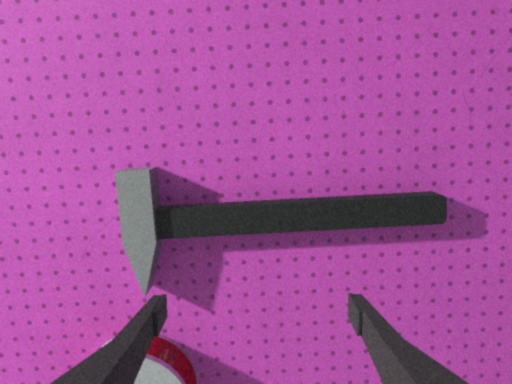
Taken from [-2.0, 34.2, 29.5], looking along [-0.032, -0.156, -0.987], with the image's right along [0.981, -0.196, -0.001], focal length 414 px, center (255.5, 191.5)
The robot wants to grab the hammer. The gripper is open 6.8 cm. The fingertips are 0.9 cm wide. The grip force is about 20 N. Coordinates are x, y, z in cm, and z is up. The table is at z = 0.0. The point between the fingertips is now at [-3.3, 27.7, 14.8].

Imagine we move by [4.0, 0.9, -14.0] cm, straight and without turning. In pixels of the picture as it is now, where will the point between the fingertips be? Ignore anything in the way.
[309, 197]

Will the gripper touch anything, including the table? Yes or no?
Yes

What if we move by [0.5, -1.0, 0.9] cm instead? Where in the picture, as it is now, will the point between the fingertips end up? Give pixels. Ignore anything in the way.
[275, 340]
